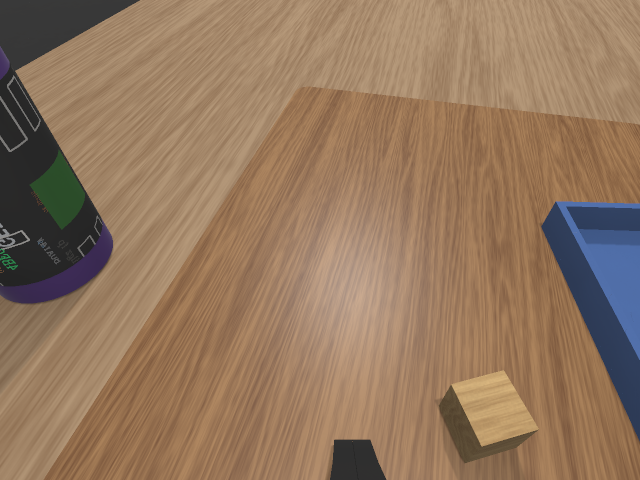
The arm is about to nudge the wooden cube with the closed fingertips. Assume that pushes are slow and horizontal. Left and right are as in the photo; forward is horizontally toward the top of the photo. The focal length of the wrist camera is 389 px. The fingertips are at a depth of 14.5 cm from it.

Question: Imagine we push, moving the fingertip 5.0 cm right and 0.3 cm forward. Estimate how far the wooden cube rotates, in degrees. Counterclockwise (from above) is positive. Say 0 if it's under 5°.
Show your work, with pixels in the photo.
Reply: The push goes from (352, 446) to (482, 435).
In the photo, it goes mostly right.
The center of mass is at (484, 416).
The push's line passes below the center of mass.
Pushing right, below the center of mass, turns it counterclockwise.
Answer: 37

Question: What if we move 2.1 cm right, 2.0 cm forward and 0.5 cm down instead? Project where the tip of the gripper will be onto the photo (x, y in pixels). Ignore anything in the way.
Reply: (398, 397)
